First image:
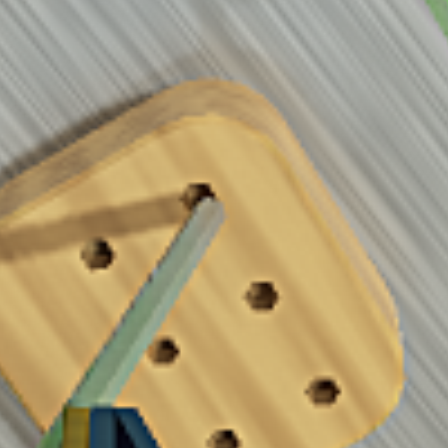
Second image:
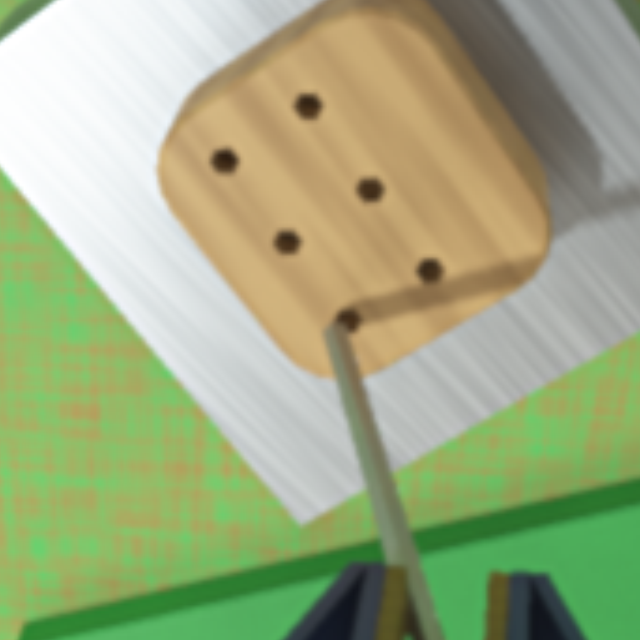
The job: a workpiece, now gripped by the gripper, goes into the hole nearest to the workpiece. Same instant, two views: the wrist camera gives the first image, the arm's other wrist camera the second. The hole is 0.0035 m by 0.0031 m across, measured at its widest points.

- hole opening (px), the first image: (198, 198)
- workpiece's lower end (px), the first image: (210, 211)
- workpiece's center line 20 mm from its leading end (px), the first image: (161, 289)
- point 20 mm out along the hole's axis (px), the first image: (193, 278)
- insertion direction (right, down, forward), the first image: [0.07, -0.43, 0.90]
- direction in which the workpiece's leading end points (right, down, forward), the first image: [0.26, -0.41, 0.87]
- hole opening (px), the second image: (348, 321)
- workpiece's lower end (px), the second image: (335, 332)
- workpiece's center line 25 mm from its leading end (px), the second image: (367, 440)
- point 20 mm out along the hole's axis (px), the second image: (336, 403)
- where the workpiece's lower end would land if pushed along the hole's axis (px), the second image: (337, 320)
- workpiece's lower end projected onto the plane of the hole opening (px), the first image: (211, 199)

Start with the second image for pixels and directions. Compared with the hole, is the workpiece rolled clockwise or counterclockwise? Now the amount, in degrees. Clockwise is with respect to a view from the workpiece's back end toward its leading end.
Hard to tell from this view: somewhere between 45° clockwise and 12° clockwise. A closer look or another angle would help.

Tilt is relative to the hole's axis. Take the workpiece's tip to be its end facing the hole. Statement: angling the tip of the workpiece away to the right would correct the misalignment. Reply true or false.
true

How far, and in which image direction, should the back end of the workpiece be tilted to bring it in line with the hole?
11° to the left

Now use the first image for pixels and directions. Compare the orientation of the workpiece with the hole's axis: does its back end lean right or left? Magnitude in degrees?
left, 11°

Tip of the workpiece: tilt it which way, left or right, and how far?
11° to the left
